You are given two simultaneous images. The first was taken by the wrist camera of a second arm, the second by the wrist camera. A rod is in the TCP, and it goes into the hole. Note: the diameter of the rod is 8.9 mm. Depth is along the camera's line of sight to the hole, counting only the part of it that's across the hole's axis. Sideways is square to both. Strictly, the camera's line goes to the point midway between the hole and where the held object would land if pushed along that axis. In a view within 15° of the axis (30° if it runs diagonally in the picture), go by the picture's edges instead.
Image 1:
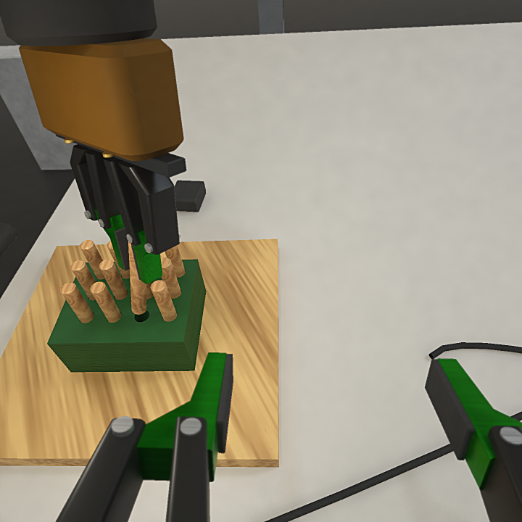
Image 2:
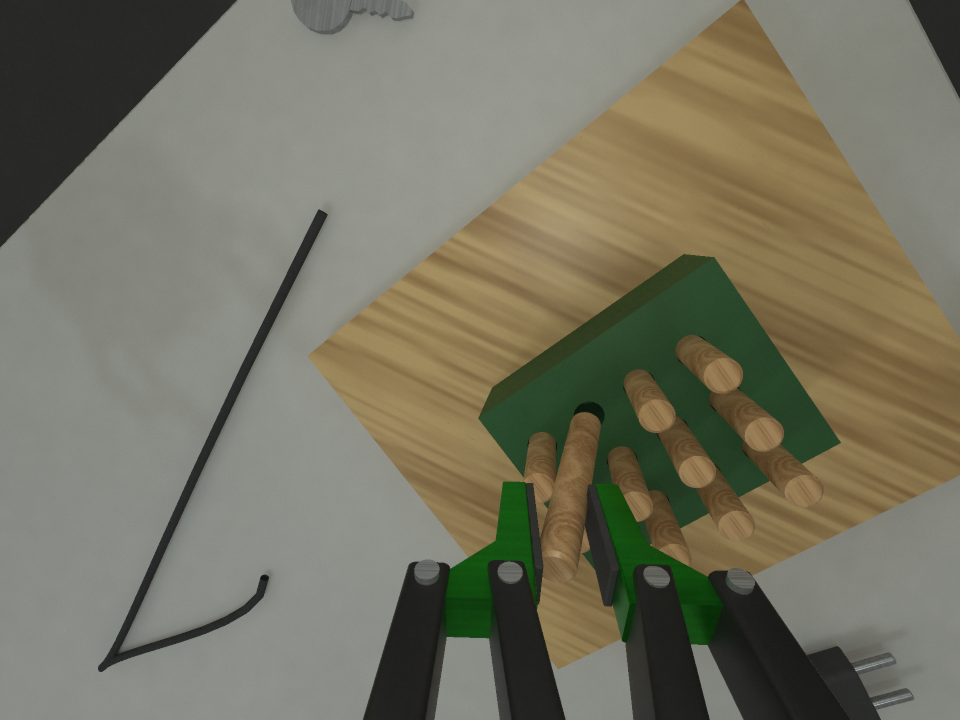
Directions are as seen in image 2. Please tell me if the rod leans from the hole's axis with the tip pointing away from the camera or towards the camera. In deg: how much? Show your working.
Tip at [586, 423]
50 mm back along its center line: [560, 545]
If it were straight, that would be at [598, 508]
The difference has a component of 37.5 px away from the camera
At about 4.32 px/mm, that's 37.5 / 4.32 = 8.7 mm
Its tail end leans asin(8.7 / 50) = 10° that way, so its tip points towards the camera
Answer: towards, 10 deg
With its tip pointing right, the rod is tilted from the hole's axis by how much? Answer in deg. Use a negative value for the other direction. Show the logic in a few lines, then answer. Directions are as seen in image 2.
Tip at [586, 423]
50 mm back along its center line: [560, 545]
If it were straight, that would be at [598, 508]
The difference has a component of 45.0 px left
At about 4.83 px/mm, that's 45.0 / 4.83 = 9.3 mm
Its tail end leans asin(9.3 / 50) = 11° that way, so its tip points right
Answer: 11
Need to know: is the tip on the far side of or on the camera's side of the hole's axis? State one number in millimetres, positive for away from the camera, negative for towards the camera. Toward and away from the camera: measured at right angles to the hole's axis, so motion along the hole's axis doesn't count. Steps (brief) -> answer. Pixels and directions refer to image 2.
Image 2: tip at [586, 423], hole at [589, 416]
Image 1: tip at [139, 309], hole at [141, 315]
Let g be the gap along the axis, d the offset away from image 2's camera, and s the offset to the right in image 2
s ≈ -1.3 mm
In image 2 it looks 2.1 mm out along the axis: 0.33 g + 0.94 d + 0.01 s = 2.1
In image 1 it looks 4.1 mm out along the axis: 0.64 g + 0.41 d + 0.65 s = 4.1
Solving: g = 8.1 mm, d = -0.6 mm
Answer: -0.6
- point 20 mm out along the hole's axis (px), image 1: [132, 296]
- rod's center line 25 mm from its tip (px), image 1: [138, 282]
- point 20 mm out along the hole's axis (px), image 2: [593, 440]
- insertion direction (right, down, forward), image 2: [0.16, -0.24, 0.96]
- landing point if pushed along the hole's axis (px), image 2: [584, 414]
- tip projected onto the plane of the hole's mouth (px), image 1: [142, 317]
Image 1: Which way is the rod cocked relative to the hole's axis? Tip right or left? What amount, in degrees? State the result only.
left, 14 deg
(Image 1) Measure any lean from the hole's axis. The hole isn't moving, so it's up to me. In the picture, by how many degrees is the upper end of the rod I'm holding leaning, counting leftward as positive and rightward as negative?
-14°
